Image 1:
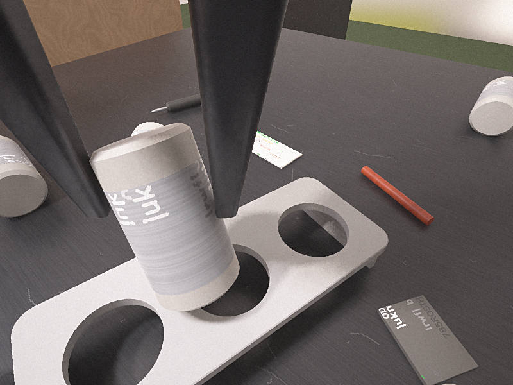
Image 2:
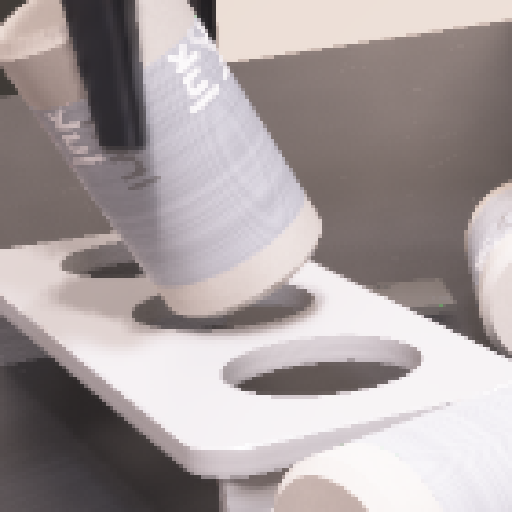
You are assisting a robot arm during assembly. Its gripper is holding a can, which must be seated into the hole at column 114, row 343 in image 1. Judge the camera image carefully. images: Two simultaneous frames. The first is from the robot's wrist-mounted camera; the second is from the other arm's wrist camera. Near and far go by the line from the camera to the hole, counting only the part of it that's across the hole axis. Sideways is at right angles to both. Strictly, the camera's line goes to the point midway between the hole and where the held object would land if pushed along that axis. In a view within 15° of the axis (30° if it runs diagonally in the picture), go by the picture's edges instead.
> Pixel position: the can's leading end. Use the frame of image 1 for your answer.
[200, 282]
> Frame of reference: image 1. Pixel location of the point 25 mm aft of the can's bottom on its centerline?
[176, 225]
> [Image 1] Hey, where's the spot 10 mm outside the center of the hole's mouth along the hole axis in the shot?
[105, 331]
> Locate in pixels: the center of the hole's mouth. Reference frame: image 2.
[322, 364]
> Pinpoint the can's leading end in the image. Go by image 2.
[250, 270]
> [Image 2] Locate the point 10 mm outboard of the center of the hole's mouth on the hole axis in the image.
[316, 307]
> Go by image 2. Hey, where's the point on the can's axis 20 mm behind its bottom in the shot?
[191, 180]
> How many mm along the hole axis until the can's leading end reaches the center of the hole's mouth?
9.2 mm
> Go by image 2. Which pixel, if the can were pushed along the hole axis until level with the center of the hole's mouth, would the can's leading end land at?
[255, 318]
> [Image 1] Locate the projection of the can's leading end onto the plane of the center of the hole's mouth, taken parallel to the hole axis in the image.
[203, 295]
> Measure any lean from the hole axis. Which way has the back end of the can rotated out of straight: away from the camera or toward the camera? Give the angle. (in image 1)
Away from the camera, 26°
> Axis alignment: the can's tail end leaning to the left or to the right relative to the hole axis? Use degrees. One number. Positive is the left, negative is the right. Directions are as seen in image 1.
+2
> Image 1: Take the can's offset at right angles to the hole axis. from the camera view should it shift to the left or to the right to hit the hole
to the left
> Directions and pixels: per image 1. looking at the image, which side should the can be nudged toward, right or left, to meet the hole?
left
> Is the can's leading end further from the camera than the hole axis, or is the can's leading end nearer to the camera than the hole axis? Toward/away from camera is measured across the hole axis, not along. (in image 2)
further
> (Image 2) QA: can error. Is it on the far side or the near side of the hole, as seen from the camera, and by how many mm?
Far side, 32.3 mm
